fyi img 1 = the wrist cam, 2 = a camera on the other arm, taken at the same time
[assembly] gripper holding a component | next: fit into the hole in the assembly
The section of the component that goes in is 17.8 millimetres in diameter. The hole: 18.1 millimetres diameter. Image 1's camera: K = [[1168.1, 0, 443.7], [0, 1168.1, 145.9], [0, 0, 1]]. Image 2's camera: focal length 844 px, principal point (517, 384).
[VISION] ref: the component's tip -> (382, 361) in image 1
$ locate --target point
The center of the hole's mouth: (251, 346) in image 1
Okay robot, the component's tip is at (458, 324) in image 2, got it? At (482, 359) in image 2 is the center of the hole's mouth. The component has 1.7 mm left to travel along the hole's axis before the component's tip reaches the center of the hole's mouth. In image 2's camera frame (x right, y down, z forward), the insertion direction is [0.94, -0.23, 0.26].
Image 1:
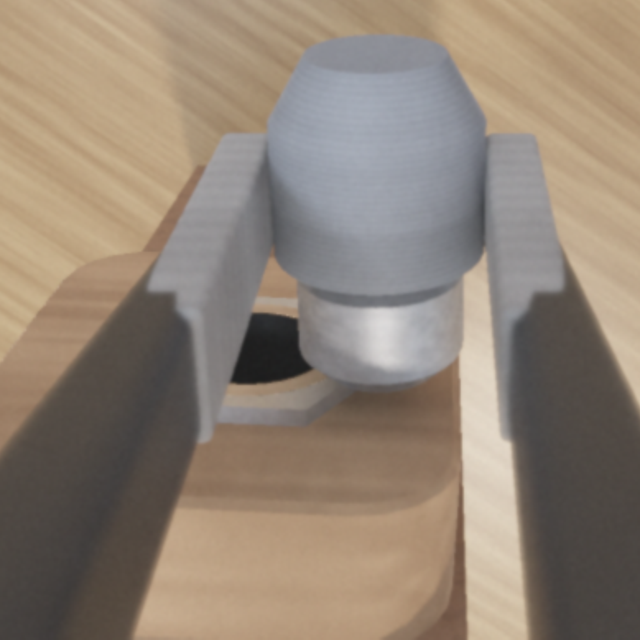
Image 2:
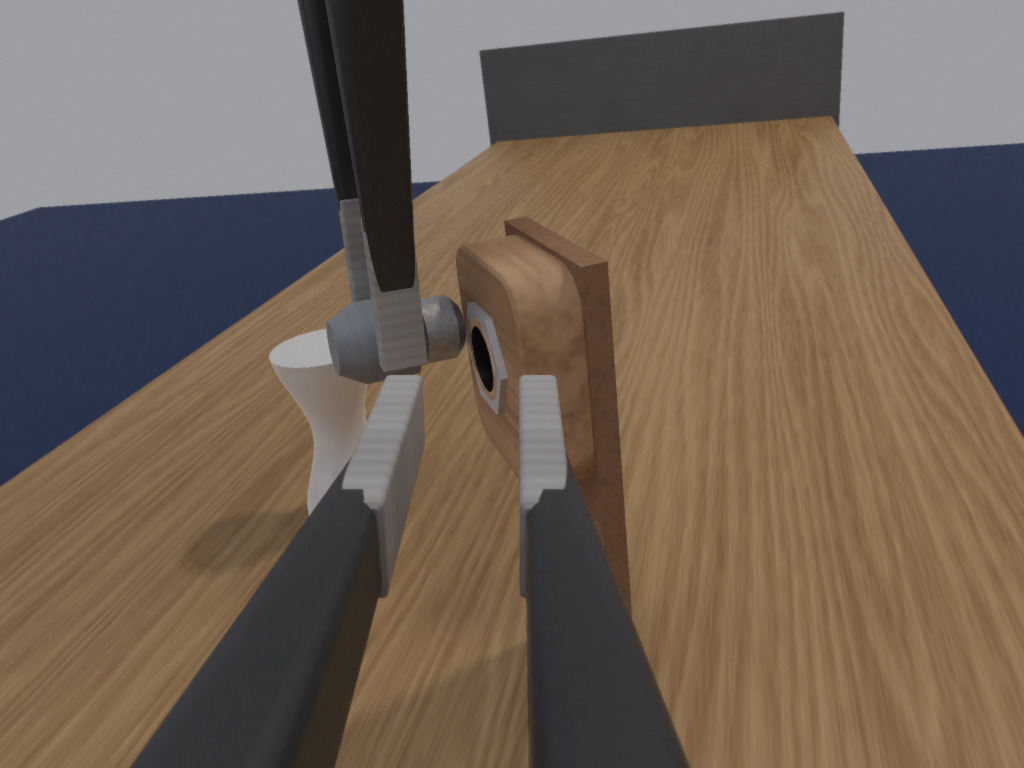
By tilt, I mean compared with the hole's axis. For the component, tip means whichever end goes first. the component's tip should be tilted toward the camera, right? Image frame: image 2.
yes
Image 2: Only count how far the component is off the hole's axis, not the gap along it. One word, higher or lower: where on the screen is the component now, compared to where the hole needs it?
higher
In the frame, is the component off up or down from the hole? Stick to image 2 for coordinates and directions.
up
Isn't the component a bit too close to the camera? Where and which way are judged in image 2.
No
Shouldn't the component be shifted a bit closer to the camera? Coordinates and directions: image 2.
Yes
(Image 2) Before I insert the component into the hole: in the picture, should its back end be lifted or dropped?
Dropped
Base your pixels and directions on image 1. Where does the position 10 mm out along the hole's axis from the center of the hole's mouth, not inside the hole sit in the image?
(251, 265)
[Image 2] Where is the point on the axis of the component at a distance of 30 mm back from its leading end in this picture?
(352, 344)
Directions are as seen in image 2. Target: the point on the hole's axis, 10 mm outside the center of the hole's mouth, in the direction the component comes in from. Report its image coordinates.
(446, 367)
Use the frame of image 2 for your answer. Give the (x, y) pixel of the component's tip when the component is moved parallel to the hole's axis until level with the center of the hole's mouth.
(463, 323)
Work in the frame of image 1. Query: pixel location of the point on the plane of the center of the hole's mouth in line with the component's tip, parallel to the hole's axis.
(381, 375)
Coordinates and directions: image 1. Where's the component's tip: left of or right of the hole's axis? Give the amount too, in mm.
Right, 14.7 mm
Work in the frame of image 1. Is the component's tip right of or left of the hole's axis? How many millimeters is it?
Right, 14.7 mm
